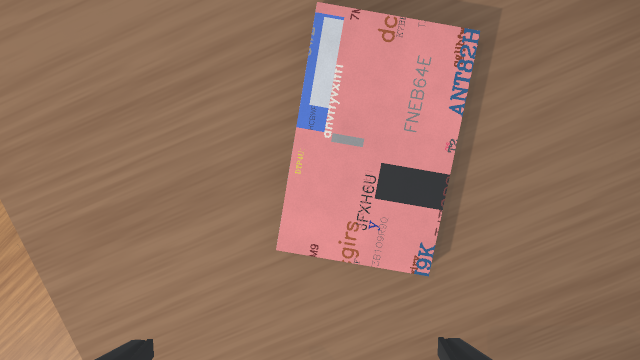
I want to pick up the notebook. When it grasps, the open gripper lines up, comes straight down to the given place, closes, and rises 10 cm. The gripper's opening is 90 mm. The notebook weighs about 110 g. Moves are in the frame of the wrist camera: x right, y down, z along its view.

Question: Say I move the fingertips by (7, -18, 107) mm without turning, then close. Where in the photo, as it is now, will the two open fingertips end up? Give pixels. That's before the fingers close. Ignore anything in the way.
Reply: (240, 241) and (396, 239)

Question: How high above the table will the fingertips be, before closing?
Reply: 8 mm

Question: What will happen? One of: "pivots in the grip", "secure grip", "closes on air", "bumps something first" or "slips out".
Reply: bumps something first

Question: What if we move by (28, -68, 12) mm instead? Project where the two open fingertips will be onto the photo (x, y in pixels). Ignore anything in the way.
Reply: (248, 137) and (509, 134)

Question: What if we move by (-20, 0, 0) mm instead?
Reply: (92, 347) and (375, 345)
